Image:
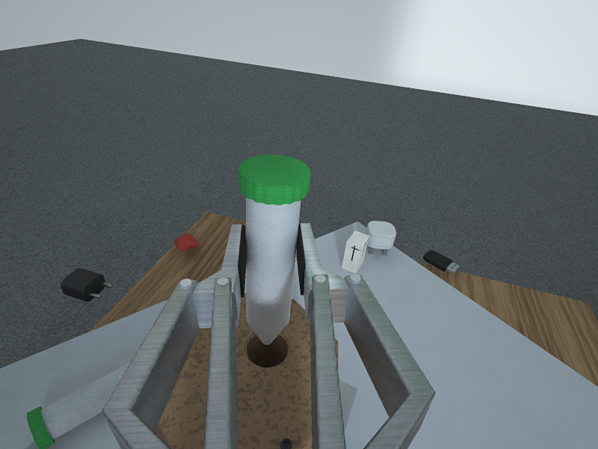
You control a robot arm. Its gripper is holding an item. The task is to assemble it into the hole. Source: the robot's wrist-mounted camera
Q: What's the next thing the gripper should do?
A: It's lined up and straight, so slide it straight in.

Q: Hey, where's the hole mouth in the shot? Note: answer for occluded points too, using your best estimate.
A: (267, 347)

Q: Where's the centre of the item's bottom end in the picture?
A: (267, 340)

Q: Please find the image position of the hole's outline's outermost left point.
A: (246, 346)

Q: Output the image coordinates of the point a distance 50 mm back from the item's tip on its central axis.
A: (269, 286)

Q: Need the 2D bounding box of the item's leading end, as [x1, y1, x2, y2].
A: [262, 336, 272, 344]

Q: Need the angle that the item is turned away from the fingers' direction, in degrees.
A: 90 degrees

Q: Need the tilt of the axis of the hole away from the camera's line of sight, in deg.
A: 36 degrees

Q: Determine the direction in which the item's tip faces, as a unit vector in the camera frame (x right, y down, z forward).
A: [-0.08, 0.82, 0.57]

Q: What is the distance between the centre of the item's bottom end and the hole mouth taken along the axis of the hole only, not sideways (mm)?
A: 7.3 mm

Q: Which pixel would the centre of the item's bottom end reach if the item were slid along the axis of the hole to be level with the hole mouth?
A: (266, 347)

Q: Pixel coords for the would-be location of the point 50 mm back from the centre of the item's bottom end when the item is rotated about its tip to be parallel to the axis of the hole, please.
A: (269, 286)
